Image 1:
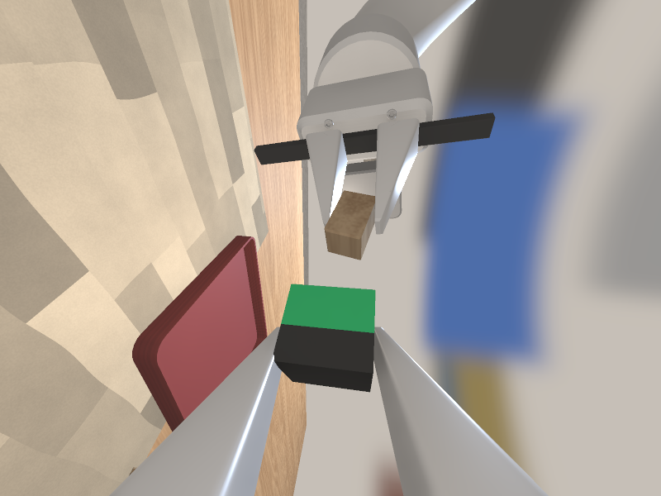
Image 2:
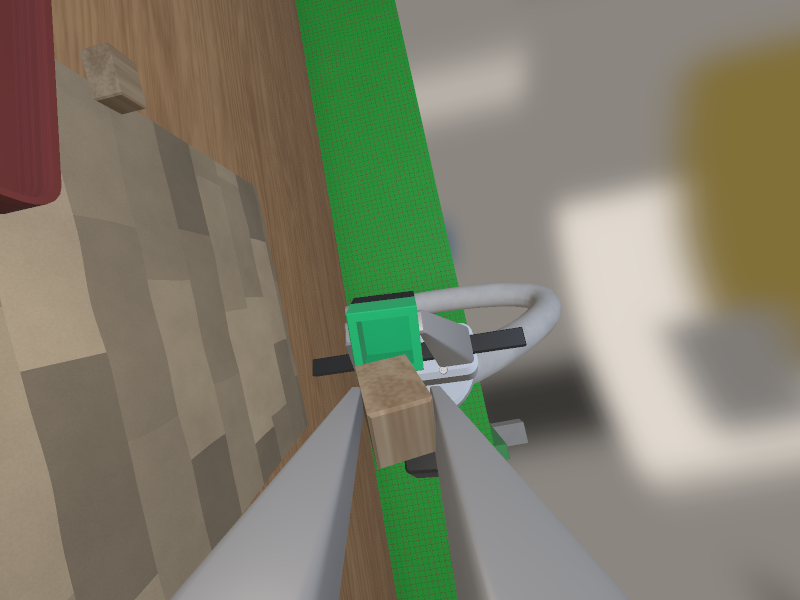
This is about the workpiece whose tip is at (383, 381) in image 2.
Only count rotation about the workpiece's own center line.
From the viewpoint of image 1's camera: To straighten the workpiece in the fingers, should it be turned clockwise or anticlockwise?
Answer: Anticlockwise
